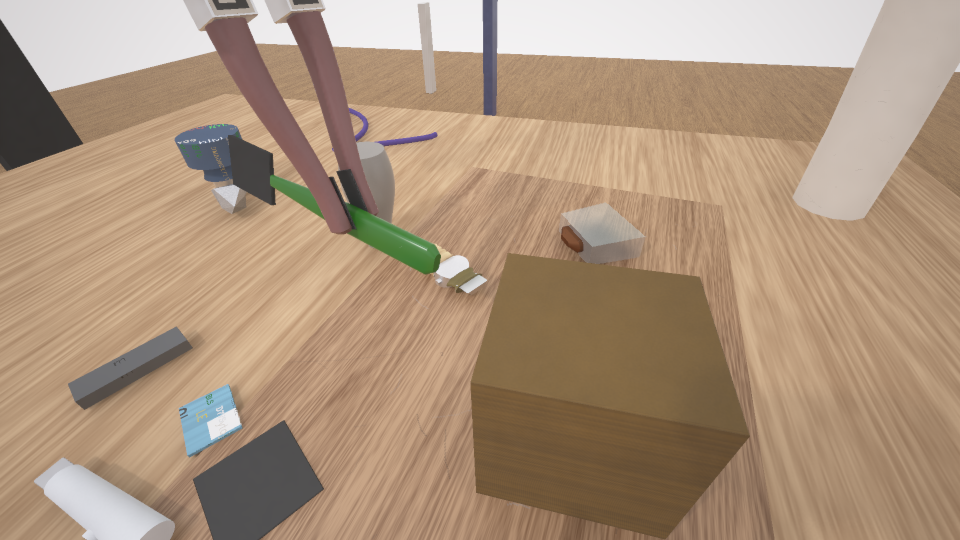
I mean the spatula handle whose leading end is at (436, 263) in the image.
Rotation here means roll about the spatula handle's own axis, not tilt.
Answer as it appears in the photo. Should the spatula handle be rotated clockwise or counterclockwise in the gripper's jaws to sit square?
counterclockwise
